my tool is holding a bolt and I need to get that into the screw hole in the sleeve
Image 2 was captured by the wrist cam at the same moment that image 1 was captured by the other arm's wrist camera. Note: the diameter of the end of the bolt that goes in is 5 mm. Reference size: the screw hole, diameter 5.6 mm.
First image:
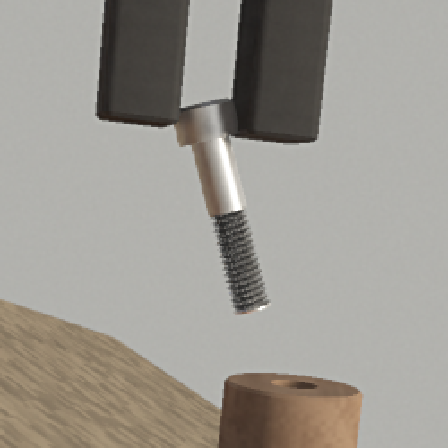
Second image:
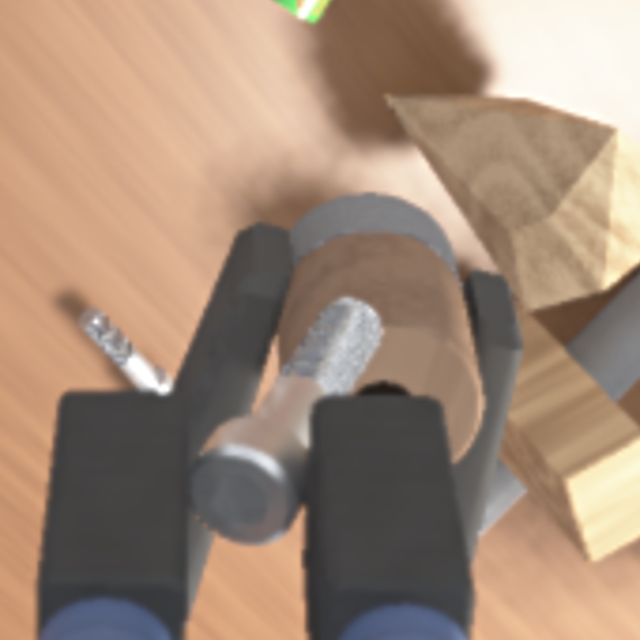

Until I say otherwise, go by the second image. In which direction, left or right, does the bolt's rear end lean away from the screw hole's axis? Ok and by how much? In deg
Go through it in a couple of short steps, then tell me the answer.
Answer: Tip at x=351, y=326
20 mm back along its center line: x=267, y=456
If it were straight, that would be at x=367, y=471
The difference has a component of 97.4 px left
At about 14.8 px/mm, that's 97.4 / 14.8 = 6.6 mm
Its rear end leans asin(6.6 / 20) = 19° that way, so its tip points right
So: 19 deg left
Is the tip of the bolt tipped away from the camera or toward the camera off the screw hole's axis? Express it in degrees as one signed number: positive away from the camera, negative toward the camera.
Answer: 4
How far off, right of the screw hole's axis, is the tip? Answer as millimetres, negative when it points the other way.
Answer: -1.6
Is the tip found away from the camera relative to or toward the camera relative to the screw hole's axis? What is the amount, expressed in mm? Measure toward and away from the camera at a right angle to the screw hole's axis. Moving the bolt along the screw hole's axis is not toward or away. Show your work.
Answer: The second image: tip at x=351, y=326, screw hole at x=381, y=410
The first image: tip at x=252, y=309, screw hole at x=294, y=384
Let g be the gap along the axis, d the offset away from the second image's camera, and s the offset to the right in the second image
s ≈ -1.6 mm
In the second image it looks -6.6 mm out along the axis: 0.52 g + 0.85 d + 0.01 s = -6.6
In the first image it looks 8.8 mm out along the axis: 0.99 g - 0.14 d + 0.06 s = 8.8
Solving: g = 7.3 mm, d = -12.2 mm
So: 12.2 mm toward
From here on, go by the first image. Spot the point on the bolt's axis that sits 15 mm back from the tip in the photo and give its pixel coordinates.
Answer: x=223, y=192
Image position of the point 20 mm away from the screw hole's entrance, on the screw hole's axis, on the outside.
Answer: x=312, y=214
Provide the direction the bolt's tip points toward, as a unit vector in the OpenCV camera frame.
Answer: [0.22, 0.95, 0.21]
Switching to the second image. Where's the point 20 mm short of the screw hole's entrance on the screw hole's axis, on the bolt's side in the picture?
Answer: x=399, y=552
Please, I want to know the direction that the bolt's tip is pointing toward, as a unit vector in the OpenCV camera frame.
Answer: [0.36, -0.49, 0.80]
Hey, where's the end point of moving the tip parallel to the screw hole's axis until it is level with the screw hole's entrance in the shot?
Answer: x=346, y=281
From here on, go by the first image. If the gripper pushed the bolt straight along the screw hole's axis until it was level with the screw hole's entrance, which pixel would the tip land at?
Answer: x=246, y=366
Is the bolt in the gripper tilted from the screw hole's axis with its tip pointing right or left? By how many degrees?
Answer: 19 deg right
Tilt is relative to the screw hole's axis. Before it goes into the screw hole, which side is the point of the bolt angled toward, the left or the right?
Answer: It's angled toward the right.
